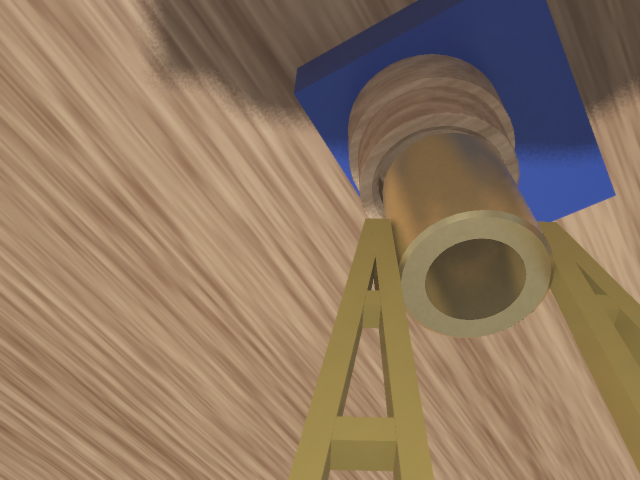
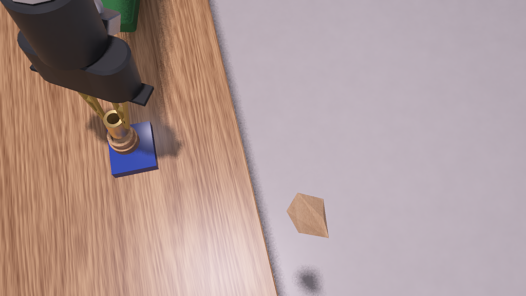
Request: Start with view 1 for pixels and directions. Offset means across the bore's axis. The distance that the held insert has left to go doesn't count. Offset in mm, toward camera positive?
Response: 3.1 mm

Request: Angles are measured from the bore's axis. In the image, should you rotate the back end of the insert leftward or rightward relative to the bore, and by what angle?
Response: Leftward, 2°

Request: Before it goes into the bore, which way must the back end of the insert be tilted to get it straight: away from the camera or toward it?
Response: The back end must be tilted 4° away from the camera.

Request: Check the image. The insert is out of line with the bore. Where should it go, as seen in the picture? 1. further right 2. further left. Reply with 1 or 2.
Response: 2

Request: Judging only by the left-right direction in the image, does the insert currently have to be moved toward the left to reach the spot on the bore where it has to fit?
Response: Yes
